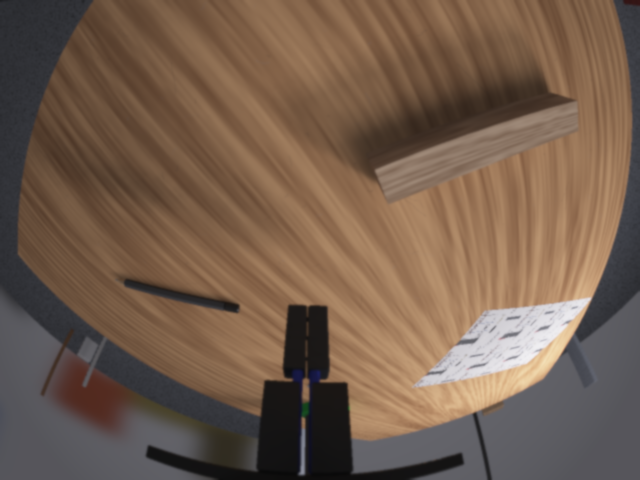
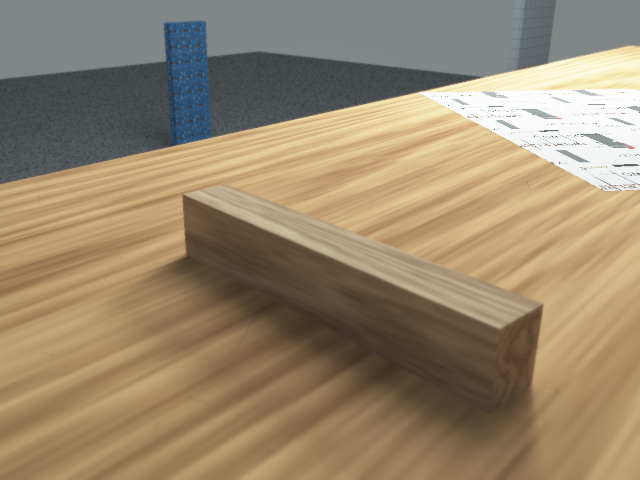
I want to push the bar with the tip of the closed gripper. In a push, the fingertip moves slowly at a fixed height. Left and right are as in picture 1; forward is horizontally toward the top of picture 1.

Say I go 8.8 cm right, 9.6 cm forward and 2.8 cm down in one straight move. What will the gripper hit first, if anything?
The bar
